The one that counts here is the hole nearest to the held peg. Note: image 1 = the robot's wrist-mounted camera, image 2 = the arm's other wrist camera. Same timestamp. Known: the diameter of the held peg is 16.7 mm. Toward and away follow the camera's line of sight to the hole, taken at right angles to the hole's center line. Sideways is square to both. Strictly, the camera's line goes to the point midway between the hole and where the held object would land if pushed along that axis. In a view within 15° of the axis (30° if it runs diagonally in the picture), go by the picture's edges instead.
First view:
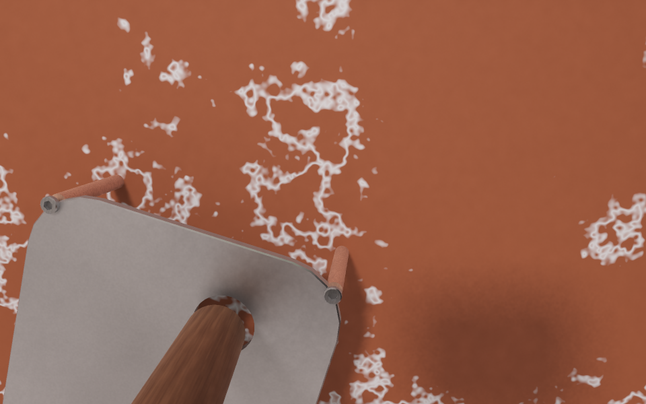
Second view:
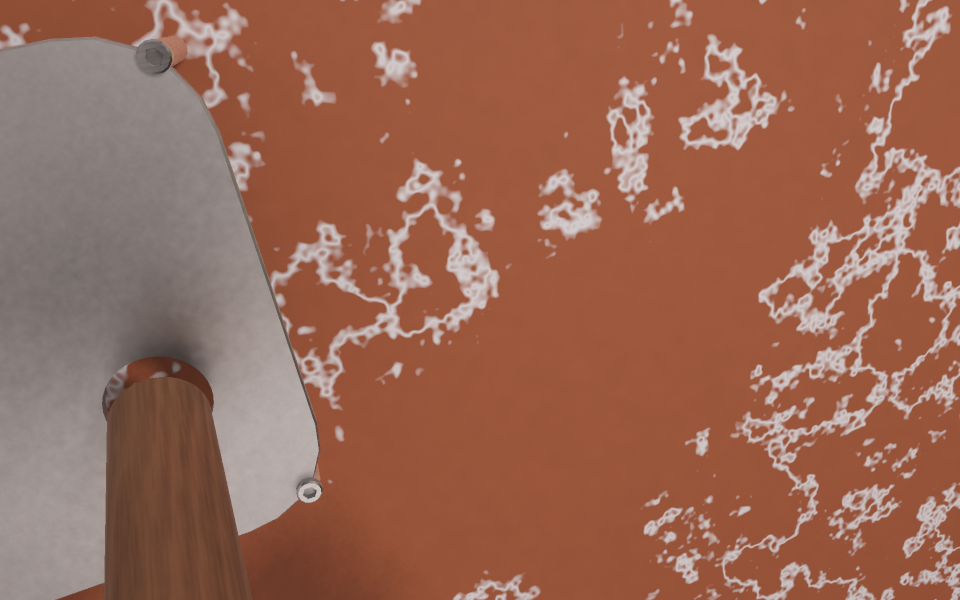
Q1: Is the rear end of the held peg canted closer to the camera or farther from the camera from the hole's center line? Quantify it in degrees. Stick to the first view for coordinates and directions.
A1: Closer, 8 degrees
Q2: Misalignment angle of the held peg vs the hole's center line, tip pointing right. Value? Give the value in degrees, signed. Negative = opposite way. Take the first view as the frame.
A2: -3
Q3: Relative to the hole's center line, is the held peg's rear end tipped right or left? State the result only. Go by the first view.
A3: Right
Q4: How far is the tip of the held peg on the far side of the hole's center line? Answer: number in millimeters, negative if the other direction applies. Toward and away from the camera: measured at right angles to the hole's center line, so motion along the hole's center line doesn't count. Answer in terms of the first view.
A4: -1
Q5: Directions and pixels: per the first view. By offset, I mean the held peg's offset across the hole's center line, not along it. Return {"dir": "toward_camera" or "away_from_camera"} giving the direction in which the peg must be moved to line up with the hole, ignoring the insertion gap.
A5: {"dir": "away_from_camera"}
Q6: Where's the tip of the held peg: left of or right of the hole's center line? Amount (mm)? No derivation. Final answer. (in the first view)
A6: Left, 1 mm
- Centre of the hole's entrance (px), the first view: (223, 325)
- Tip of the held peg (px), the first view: (215, 333)
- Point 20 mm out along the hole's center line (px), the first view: (199, 361)
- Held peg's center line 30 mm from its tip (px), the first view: (188, 387)
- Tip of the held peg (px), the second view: (160, 419)
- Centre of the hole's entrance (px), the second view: (159, 403)
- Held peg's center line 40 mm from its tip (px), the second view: (176, 579)
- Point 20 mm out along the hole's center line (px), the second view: (146, 461)
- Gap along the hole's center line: 7 mm
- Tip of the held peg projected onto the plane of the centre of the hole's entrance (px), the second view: (164, 400)
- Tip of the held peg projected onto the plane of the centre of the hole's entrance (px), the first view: (223, 321)
